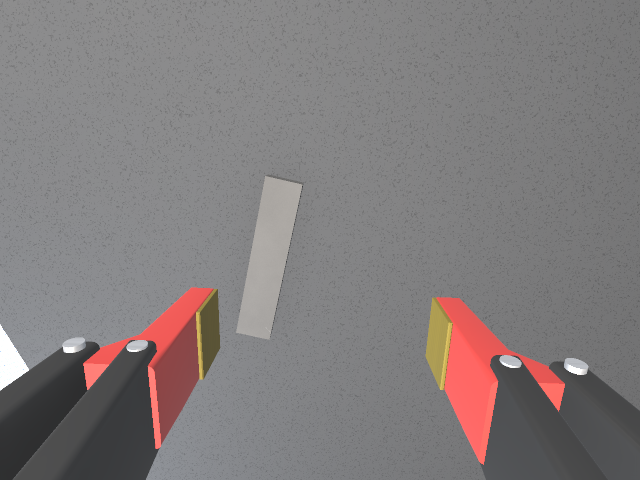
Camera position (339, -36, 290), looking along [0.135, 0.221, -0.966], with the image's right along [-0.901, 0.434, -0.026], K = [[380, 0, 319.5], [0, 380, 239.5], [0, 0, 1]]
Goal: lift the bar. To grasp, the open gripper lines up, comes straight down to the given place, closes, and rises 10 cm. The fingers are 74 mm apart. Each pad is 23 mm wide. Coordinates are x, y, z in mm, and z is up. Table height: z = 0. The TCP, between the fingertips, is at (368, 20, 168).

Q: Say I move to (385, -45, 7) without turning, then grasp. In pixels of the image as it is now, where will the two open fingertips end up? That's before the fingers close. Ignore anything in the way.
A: (217, 154) and (318, 157)

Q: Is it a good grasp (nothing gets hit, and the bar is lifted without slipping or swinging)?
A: No.

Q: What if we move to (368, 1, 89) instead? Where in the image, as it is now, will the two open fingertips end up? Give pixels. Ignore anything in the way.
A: (243, 224) and (379, 229)

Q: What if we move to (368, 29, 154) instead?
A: (240, 322) and (428, 330)

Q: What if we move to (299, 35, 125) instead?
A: (396, 243) and (563, 250)

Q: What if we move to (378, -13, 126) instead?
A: (191, 223) and (356, 229)
